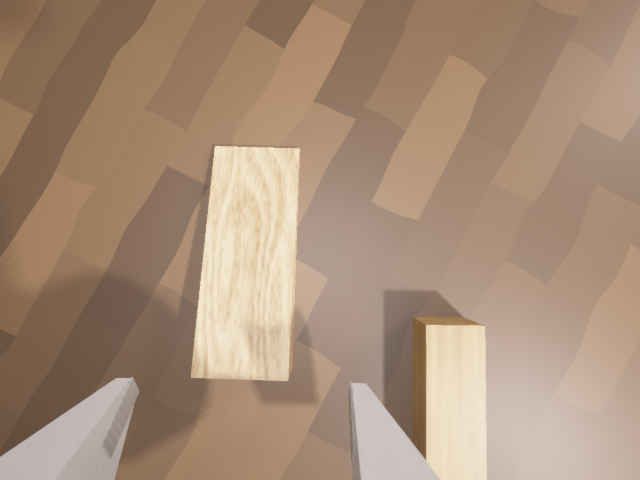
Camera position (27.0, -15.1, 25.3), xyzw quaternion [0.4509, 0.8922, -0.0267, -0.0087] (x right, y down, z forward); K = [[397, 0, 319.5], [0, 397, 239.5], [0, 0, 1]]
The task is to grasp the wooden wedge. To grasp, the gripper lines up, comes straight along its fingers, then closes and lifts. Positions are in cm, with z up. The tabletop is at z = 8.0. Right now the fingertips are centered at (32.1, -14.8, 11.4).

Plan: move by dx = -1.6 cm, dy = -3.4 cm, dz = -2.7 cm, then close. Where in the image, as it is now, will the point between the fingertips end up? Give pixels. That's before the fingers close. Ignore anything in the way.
(214, 284)

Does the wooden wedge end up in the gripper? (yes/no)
yes
